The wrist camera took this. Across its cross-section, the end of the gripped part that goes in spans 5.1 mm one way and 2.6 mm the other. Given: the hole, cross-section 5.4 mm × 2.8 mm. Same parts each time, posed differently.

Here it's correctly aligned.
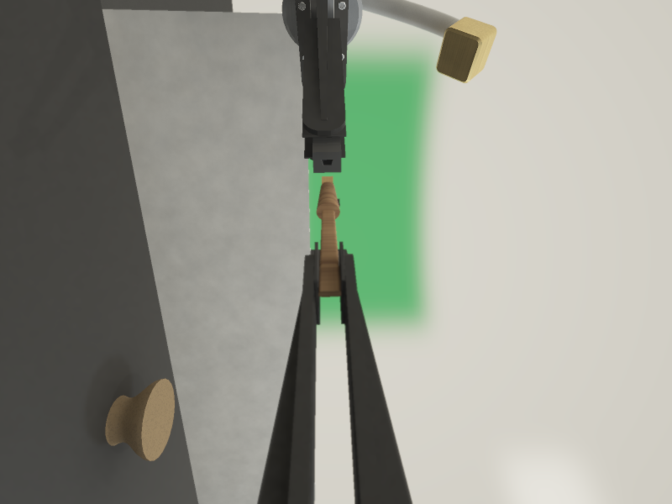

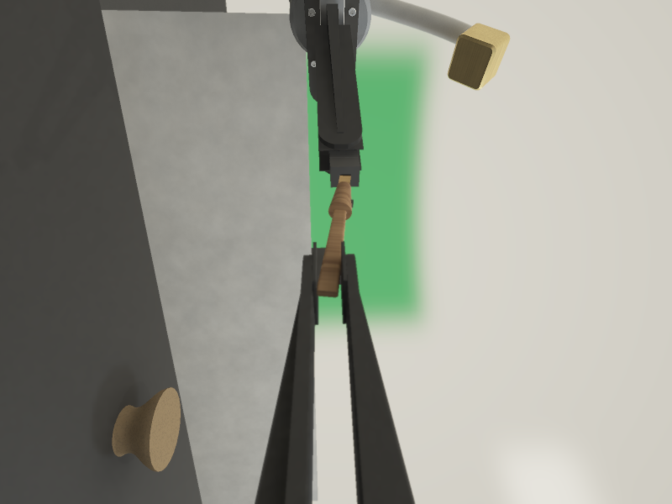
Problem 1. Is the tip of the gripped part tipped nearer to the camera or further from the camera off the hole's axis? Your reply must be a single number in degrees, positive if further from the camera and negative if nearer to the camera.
1
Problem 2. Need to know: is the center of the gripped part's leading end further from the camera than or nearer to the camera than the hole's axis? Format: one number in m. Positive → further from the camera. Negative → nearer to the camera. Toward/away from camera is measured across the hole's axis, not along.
-0.0038
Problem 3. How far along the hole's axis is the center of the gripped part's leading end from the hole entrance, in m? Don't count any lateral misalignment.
0.0070 m

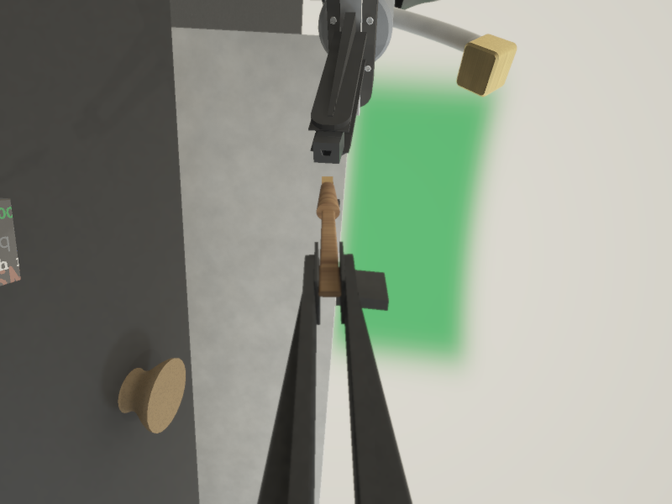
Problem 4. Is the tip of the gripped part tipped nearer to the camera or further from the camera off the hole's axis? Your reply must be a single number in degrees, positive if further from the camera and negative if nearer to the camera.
-1
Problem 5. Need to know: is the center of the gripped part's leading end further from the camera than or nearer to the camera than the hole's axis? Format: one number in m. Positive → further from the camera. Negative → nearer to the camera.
-0.0026
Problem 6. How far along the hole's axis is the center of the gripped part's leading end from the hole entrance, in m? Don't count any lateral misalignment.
0.0293 m
